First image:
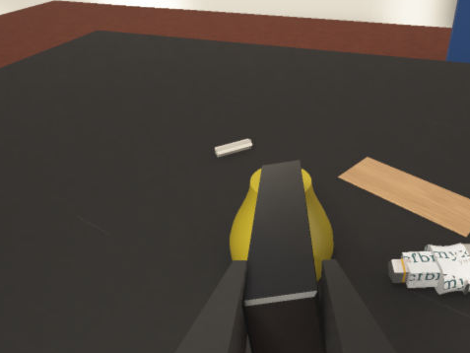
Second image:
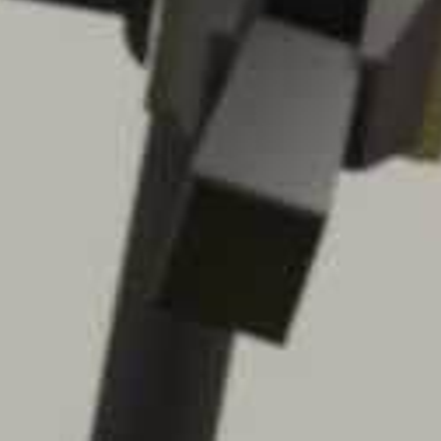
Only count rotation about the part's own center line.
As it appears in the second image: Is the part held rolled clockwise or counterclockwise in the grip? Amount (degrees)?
8° clockwise
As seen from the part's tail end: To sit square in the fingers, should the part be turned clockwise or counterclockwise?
Clockwise
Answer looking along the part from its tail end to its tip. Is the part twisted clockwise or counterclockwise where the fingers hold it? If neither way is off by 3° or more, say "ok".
Counterclockwise
